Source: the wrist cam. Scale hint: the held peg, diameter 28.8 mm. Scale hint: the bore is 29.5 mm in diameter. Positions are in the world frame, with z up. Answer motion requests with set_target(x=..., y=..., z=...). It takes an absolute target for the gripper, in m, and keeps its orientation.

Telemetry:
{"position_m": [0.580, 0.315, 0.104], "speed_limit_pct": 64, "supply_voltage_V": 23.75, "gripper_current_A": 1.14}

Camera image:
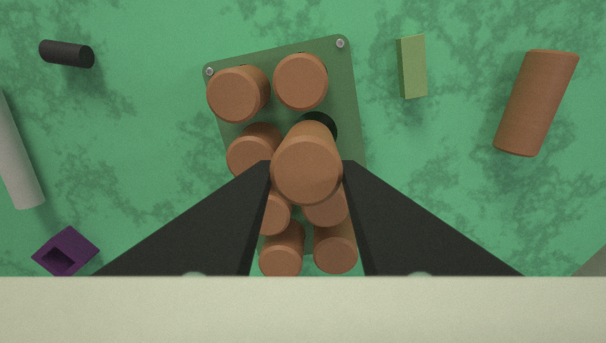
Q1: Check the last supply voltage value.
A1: 23.75 V
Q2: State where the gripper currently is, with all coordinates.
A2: [0.580, 0.315, 0.104]
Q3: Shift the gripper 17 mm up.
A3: set_target(x=0.580, y=0.315, z=0.121)
